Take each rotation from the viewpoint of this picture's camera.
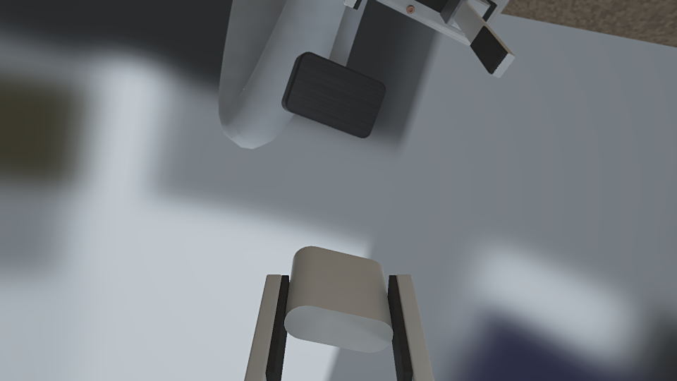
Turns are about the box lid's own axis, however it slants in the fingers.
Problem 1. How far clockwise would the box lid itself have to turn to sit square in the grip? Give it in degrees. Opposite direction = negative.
-16.8
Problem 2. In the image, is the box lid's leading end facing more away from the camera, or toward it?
away
